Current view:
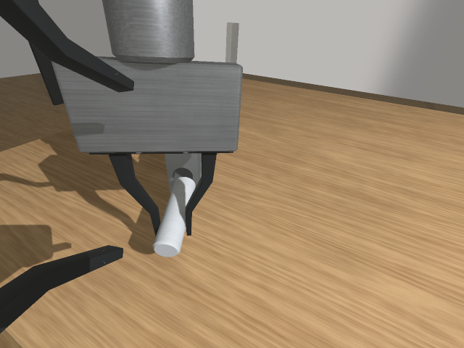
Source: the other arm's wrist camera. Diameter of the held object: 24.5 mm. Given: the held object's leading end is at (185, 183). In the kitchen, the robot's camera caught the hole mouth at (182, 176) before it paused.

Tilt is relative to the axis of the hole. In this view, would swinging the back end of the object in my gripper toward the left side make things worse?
Yes

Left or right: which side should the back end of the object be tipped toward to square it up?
Right

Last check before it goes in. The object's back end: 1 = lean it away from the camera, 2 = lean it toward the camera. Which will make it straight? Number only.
2

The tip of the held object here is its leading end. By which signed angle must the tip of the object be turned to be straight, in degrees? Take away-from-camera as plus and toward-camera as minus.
+7°

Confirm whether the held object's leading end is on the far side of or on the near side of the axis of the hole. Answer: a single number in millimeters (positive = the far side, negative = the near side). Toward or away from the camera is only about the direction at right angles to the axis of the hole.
1
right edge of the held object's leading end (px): (193, 185)
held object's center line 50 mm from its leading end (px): (175, 216)
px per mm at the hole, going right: 0.8
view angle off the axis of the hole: 36 degrees
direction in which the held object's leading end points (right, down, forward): [0.04, -0.64, 0.77]
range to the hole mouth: 28.1 cm
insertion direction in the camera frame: [-0.05, -0.56, 0.82]
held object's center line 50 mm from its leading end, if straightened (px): (179, 213)
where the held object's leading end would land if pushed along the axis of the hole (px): (186, 177)
